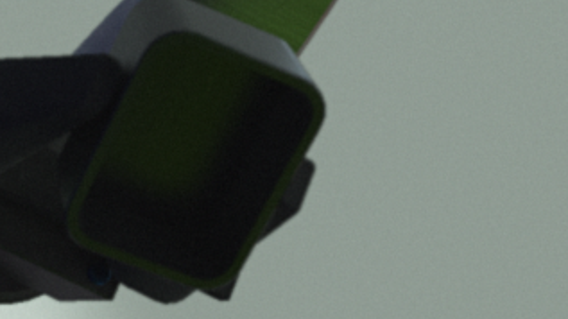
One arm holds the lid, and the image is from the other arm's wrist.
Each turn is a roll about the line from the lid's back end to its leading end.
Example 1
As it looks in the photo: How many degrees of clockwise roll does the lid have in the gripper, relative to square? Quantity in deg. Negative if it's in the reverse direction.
-5
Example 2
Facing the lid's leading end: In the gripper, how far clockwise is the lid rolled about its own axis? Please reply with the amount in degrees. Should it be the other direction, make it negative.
-5
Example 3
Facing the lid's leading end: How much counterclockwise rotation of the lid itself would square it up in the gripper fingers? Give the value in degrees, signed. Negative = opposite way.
-5
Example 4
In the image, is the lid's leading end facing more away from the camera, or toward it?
Toward
